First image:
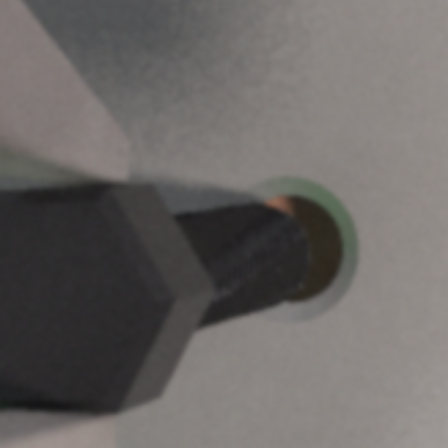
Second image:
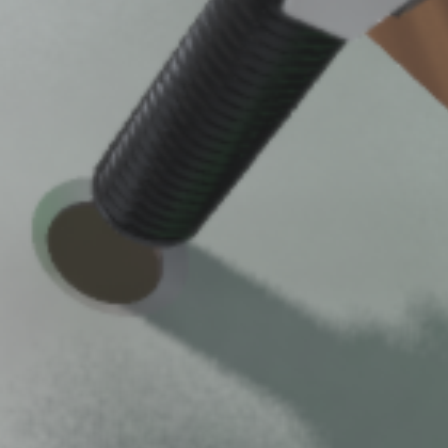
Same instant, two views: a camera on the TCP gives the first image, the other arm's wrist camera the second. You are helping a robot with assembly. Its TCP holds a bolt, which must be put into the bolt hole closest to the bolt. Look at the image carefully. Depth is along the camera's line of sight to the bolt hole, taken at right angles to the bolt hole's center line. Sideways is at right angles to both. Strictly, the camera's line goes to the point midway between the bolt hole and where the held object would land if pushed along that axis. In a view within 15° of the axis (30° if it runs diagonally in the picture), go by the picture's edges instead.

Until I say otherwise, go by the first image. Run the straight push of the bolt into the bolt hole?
Yes. It's lined up and straight, so guide it straight in.
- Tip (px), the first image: (260, 255)
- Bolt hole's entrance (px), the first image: (287, 249)
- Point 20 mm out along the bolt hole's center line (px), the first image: (225, 263)
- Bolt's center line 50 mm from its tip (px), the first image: (57, 300)
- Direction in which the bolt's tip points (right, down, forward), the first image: [0.33, -0.02, 0.94]
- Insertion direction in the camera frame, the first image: [0.33, -0.02, 0.94]
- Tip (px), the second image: (145, 200)
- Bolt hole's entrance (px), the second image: (109, 245)
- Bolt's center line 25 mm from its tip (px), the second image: (260, 43)
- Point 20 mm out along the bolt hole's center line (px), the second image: (192, 131)
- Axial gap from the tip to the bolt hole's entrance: 9 mm
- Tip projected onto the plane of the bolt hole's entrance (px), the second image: (111, 246)
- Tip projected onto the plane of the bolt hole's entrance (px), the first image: (285, 249)
